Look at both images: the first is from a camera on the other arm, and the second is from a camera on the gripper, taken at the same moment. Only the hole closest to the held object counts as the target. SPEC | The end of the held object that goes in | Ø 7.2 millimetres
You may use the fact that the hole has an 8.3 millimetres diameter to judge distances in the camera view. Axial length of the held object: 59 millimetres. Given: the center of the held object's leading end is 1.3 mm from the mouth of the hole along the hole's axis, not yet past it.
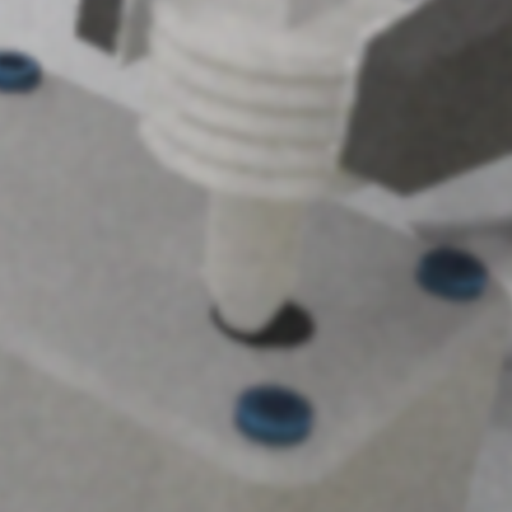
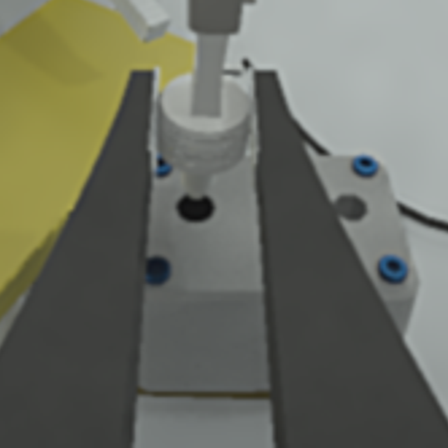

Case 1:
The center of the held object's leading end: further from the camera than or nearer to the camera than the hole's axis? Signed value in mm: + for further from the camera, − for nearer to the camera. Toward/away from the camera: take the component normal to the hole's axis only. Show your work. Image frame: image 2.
Image 2: tip at (196, 193), hole at (195, 207)
Image 1: tip at (244, 319), hole at (263, 319)
Let g be the gap along the axis, d the offset away from image 2's camera, and s the offset to the right in image 2
s ≈ 0.1 mm
In image 2 it looks 3.1 mm out along the axis: 0.65 g + 0.76 d = 3.1
In image 1 it looks -0.3 mm out along the axis: 0.84 g - 0.47 d + 0.26 s = -0.3
Solving: g = 1.3 mm, d = 3.0 mm
Final answer: 3.0
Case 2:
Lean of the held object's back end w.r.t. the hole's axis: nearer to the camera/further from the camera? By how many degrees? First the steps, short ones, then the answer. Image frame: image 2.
If it were straight, the held object would be seen about 42° from end-on
It's seen about 42° from end-on
Its back end leans 42 - 42 = 0°
Final answer: 0°
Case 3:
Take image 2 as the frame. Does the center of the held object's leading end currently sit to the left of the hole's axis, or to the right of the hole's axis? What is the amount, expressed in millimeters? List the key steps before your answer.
Tip at (196, 193), hole at (195, 207)
Gap along the axis ≈ 1.3 mm
Pushed straight in, it lands at (196, 197)
Its miss has a component of 0.2 px to the right
Scale that way ≈ 4.57 px/mm
Offset = 0.2 / 4.57 = 0.0 mm
Final answer: 0.0 mm
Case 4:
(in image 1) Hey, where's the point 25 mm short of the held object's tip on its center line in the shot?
(281, 28)
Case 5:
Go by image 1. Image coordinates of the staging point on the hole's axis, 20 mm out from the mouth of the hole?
(303, 97)
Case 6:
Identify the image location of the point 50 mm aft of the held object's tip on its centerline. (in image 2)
(214, 7)
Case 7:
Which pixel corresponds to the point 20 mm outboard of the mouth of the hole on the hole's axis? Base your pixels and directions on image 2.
(197, 140)
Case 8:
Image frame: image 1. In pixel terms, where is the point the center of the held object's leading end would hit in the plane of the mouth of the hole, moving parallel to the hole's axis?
(241, 333)
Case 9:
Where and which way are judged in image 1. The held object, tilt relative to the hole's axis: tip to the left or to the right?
Right
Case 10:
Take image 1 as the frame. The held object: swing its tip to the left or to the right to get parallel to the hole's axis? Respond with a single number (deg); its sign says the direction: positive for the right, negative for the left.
-2
